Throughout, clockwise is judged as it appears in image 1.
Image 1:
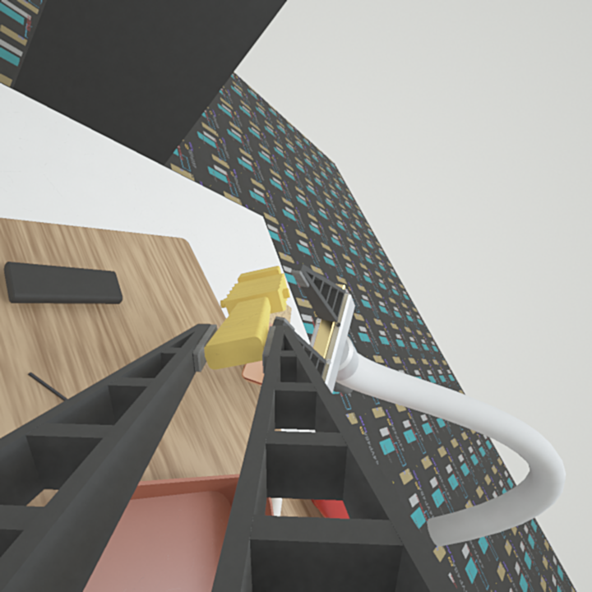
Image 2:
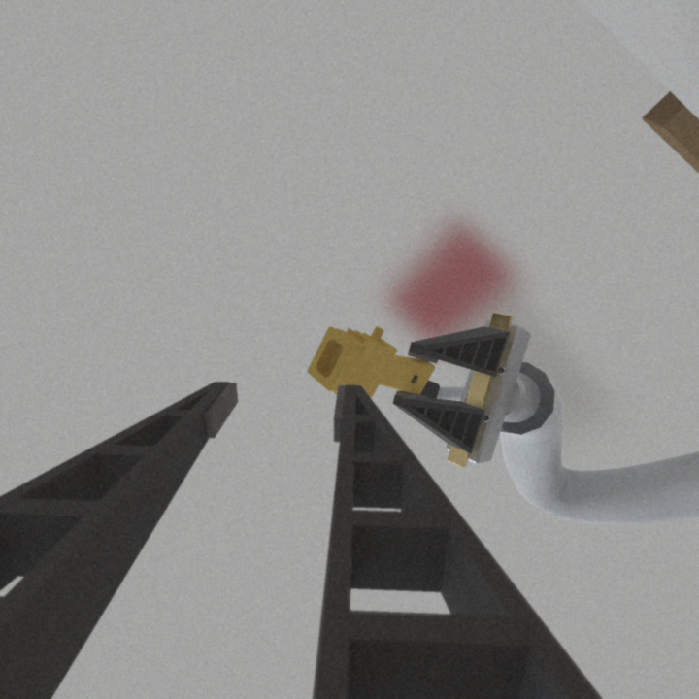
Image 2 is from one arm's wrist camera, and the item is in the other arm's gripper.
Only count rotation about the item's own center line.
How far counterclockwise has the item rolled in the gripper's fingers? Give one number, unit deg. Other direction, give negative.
14
